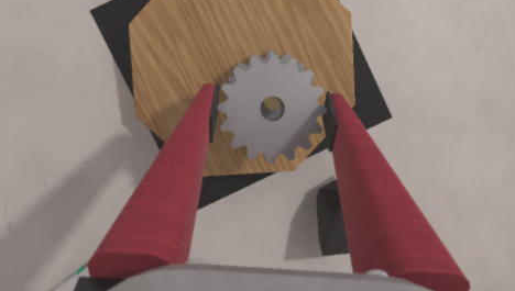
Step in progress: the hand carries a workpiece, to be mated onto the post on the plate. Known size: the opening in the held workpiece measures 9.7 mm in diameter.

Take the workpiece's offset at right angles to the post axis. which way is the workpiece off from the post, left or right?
left

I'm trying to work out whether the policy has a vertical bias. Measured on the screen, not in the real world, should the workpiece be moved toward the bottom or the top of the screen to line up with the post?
Top

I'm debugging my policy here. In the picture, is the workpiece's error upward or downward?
Downward

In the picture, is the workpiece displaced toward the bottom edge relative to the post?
Yes

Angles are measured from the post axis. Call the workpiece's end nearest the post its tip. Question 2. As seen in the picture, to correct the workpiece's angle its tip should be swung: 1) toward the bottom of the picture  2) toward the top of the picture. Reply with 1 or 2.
2
